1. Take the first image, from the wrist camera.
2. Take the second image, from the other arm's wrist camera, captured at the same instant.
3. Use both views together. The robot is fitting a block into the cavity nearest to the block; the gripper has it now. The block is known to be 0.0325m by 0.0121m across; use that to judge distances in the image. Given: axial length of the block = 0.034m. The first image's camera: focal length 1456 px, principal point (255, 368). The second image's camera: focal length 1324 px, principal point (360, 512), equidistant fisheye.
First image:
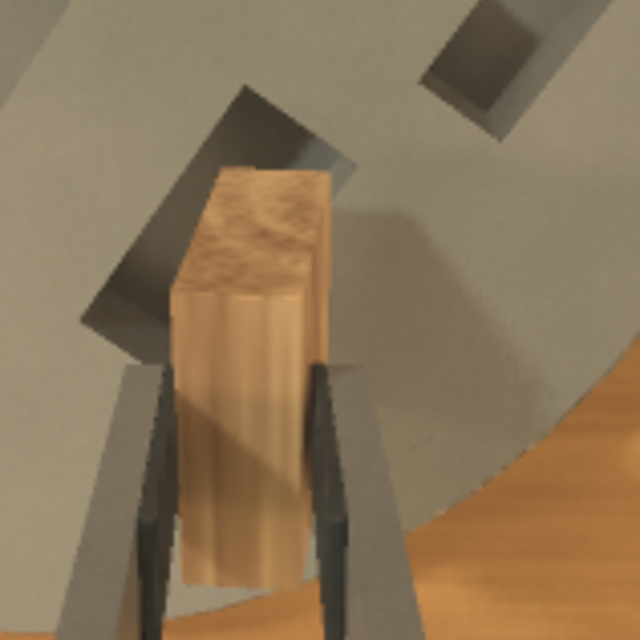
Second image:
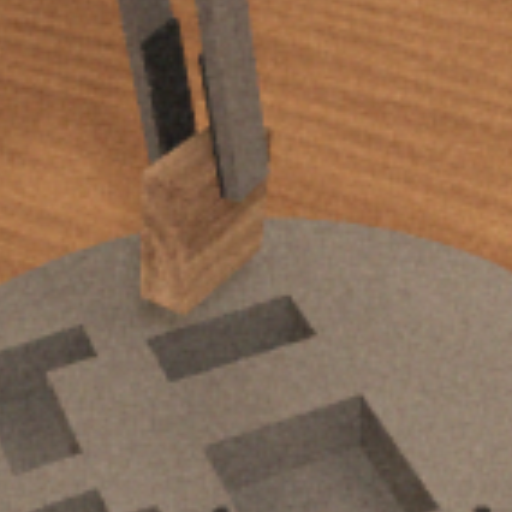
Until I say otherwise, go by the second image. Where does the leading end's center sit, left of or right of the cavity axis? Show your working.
Leading end at (202, 271), cavity at (231, 337)
Gap along the axis ≈ 15.3 mm
Pushed straight in, it lands at (207, 321)
Its miss has a component of 22.0 px left
Scale that way ≈ 4.18 px/mm
Offset = 22.0 / 4.18 = 5.3 mm
Answer: Left

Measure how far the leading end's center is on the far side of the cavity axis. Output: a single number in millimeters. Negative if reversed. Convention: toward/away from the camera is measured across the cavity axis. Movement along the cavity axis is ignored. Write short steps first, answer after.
The second image: leading end at (202, 271), cavity at (231, 337)
The first image: leading end at (276, 302), cavity at (214, 245)
Let g be the gap along the axis, d the offset away from the second image's camera, and s the offset to the right in the second image
s ≈ -5.3 mm
In the second image it looks 15.8 mm out along the axis: 0.75 g + 0.66 d + 0.01 s = 15.8
In the first image it looks 8.5 mm across the axis (right is positive): 0.77 d - 0.64 s = 8.5
Solving: g = 15.3 mm, d = 6.6 mm
Answer: 6.6

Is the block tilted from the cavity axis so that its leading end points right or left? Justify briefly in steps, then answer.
Leading end at (202, 271)
30 mm back along its center line: (208, 162)
If it were straight, that would be at (192, 165)
The difference has a component of 16.9 px right
At about 4.56 px/mm, that's 16.9 / 4.56 = 3.7 mm
Its back end leans asin(3.7 / 30) = 7° that way, so its leading end points left
Answer: Left

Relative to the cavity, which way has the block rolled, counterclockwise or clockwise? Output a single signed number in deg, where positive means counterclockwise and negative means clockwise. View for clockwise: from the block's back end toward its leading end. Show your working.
Across its leading end, its midline runs from (181, 262) to (224, 281)
Matched to the cavity, that would run from (193, 257) to (211, 286)
So it's rolled about 35° counterclockwise
Answer: 35
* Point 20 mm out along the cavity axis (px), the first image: (202, 297)
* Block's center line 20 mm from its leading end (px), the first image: (255, 383)
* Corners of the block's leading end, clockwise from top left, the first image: (222, 167), (330, 171), (327, 426), (227, 421)
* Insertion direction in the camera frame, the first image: [0.04, -0.37, 0.93]
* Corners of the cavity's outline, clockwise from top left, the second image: (145, 339), (289, 294), (317, 335), (169, 383)
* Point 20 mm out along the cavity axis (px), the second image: (225, 271)
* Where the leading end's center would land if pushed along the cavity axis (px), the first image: (280, 262)
